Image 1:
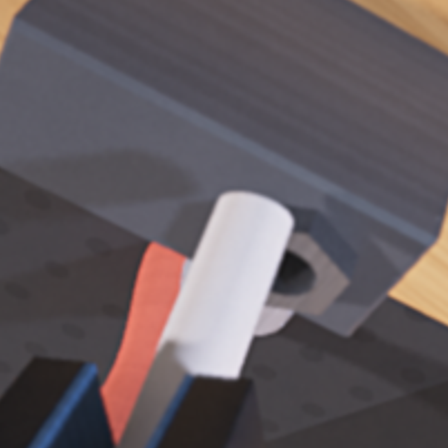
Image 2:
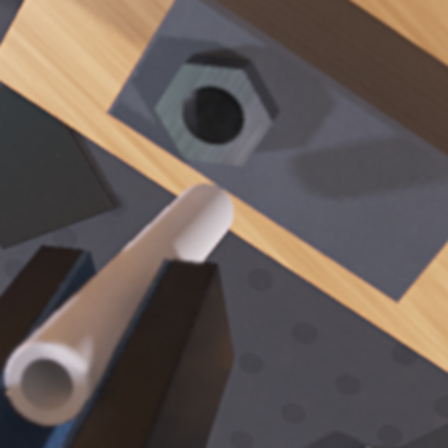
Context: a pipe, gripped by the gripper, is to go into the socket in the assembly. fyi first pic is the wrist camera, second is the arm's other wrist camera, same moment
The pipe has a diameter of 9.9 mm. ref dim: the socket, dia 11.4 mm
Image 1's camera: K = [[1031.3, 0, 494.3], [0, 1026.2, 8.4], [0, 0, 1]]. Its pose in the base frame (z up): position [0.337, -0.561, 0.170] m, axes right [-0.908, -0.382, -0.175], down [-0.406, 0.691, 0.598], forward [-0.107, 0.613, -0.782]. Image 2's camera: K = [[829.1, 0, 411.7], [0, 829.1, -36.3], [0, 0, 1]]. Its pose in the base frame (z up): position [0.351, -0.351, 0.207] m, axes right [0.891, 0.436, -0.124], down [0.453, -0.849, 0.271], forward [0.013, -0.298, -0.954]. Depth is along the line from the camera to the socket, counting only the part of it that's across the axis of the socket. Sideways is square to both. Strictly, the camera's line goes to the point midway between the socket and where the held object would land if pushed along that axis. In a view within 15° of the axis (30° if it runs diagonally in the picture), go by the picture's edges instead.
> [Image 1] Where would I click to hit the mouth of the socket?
(279, 271)

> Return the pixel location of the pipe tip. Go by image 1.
(255, 213)

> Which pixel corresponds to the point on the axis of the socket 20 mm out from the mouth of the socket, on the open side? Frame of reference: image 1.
(226, 393)

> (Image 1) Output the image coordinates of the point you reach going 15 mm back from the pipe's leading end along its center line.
(213, 319)

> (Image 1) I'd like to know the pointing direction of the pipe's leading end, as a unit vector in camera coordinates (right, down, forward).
[0.19, -0.75, 0.64]

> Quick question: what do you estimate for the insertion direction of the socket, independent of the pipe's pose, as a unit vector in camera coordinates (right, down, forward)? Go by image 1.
[0.17, -0.60, 0.78]

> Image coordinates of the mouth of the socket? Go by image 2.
(213, 115)

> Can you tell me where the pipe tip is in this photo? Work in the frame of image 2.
(205, 210)

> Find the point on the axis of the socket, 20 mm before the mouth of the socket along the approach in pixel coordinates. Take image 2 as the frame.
(166, 175)

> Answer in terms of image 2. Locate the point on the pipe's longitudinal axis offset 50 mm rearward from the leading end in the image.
(59, 370)

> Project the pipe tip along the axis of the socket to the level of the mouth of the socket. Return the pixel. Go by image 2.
(212, 199)

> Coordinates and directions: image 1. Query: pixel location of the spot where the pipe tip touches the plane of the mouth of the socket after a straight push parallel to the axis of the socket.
(265, 193)

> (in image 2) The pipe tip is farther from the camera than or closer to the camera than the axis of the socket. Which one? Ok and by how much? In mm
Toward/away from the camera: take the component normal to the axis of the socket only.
farther, 14 mm

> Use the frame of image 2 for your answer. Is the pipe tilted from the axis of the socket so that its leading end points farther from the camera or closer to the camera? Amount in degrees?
farther, 11°
